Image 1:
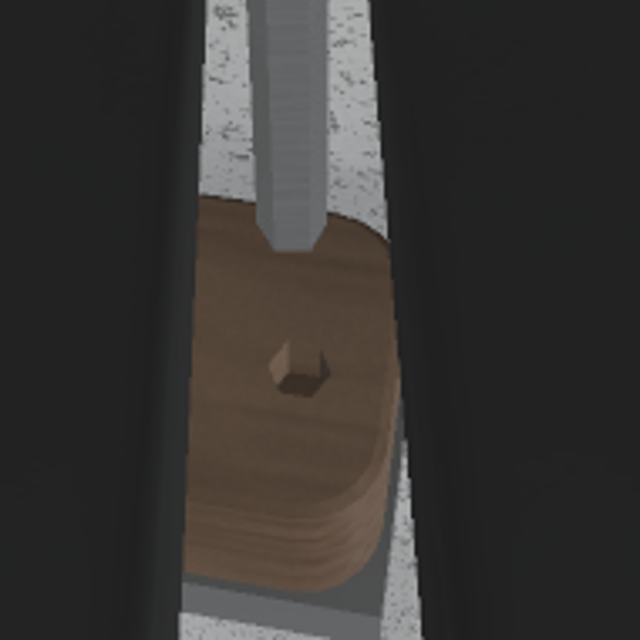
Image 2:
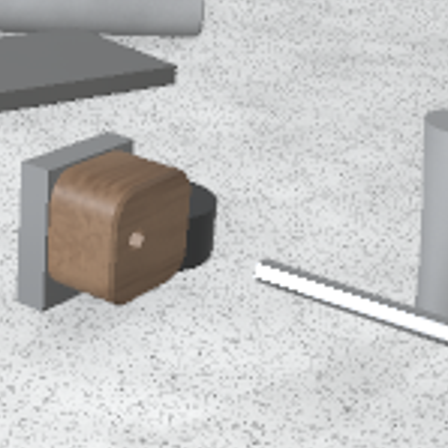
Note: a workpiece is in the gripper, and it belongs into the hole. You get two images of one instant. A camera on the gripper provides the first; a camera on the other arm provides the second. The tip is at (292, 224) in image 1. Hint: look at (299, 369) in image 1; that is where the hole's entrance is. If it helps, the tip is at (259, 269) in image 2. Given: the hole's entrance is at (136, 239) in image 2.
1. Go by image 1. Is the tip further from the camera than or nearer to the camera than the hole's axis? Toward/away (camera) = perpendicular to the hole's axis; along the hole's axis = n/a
nearer
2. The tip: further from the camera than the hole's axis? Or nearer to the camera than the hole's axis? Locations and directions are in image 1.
nearer
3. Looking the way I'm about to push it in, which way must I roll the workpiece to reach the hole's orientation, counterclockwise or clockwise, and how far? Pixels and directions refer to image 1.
Clockwise, 10°.
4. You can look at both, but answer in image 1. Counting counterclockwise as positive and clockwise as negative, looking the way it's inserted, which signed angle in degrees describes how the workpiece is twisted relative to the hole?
10°
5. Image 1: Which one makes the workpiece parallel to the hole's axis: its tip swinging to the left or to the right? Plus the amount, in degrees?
0 deg
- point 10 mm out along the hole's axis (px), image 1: (298, 327)
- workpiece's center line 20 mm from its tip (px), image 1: (289, 111)
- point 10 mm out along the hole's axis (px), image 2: (166, 250)
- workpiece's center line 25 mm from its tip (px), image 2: (346, 298)
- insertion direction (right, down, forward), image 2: [-0.80, -0.22, 0.56]
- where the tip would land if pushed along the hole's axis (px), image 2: (137, 227)
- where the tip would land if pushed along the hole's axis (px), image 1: (295, 401)
